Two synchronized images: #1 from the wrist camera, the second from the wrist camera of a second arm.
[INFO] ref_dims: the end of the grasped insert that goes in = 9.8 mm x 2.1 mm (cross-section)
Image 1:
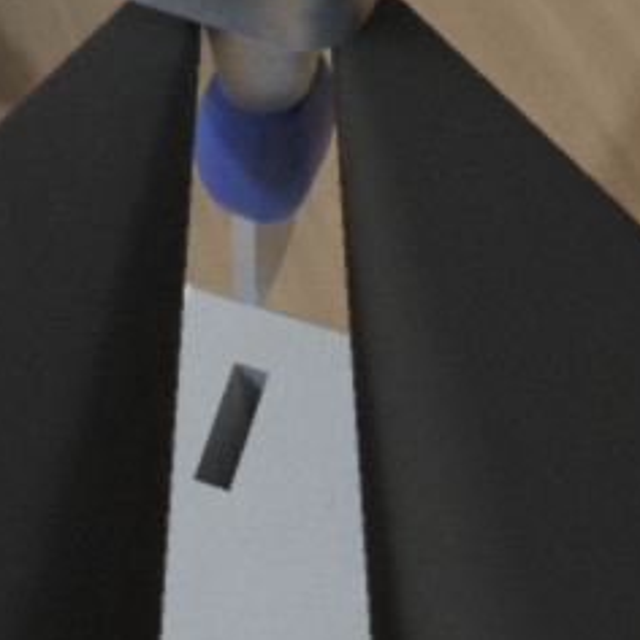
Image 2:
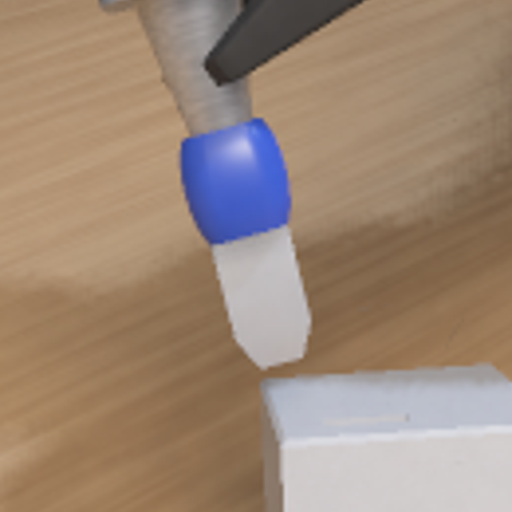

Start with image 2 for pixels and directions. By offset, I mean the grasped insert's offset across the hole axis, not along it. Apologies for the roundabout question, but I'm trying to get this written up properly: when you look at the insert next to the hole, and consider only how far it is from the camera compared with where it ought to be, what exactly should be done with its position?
Move it farther from the camera

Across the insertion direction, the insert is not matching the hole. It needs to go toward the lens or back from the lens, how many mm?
Back from the lens, 0.6 mm.

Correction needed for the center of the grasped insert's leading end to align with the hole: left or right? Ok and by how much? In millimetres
right, 10.6 mm

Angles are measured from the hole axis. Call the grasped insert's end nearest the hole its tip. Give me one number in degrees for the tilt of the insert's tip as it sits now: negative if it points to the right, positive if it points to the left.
-12°

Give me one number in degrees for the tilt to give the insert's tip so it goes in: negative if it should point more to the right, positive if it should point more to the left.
+12°

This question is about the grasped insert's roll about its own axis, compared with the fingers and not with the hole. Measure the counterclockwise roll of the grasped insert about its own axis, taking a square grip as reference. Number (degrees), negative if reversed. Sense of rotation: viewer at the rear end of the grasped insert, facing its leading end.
-23

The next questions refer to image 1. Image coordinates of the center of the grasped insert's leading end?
(265, 283)

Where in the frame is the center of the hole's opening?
(232, 425)

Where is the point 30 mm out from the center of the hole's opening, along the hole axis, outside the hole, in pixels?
(192, 292)

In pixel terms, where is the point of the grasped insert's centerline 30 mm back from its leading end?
(265, 67)

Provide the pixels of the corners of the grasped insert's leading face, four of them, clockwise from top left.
(271, 257), (283, 261), (260, 309), (248, 305)

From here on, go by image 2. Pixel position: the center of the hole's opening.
(366, 420)

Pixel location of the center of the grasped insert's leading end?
(281, 362)

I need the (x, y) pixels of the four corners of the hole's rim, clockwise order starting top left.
(322, 420), (407, 414), (411, 420), (325, 425)

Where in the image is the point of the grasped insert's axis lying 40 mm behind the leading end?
(197, 34)

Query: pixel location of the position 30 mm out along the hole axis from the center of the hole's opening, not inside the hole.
(360, 177)

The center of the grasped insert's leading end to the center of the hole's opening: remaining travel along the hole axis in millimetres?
8.1 mm

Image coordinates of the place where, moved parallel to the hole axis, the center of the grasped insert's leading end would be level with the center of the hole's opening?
(284, 425)

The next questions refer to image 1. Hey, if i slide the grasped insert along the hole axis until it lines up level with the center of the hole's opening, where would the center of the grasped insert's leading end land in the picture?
(273, 317)
